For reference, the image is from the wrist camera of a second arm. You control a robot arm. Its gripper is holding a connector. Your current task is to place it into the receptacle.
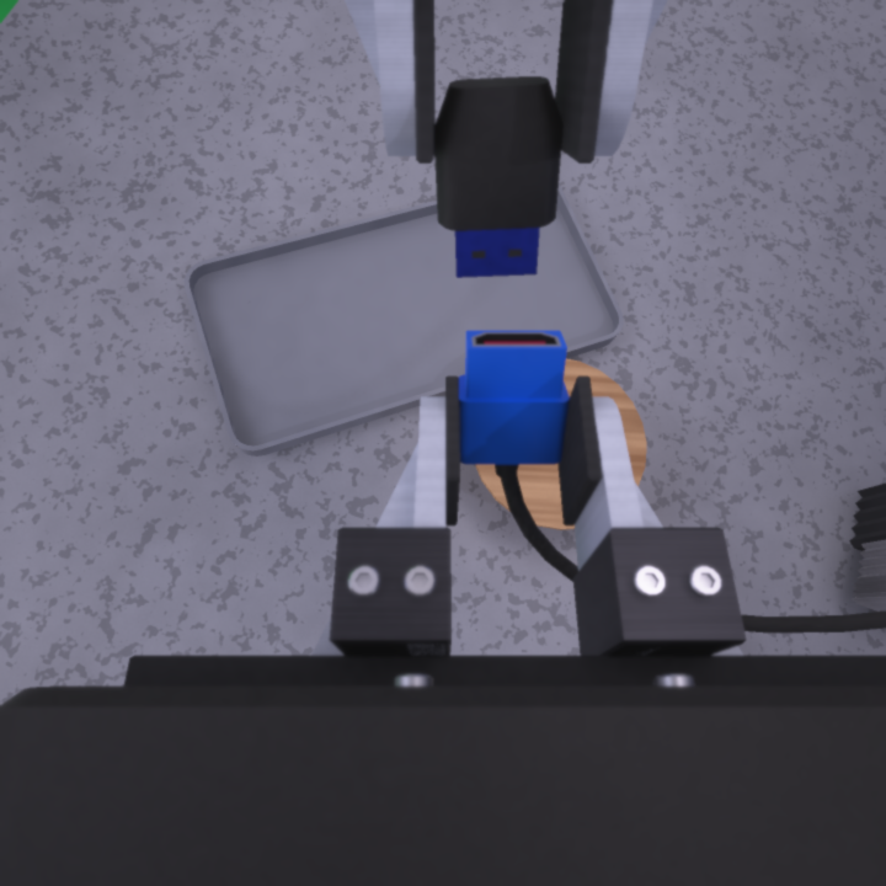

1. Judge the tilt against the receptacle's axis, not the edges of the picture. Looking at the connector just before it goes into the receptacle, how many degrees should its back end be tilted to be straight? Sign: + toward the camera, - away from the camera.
-8.6°
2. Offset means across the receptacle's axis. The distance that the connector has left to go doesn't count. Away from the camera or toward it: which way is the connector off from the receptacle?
away
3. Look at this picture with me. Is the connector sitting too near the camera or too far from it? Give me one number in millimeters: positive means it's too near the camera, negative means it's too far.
-3.1 mm
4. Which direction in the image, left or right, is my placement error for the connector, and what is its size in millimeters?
Left, 4.2 mm
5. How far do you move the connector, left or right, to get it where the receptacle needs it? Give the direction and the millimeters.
4.2 mm right
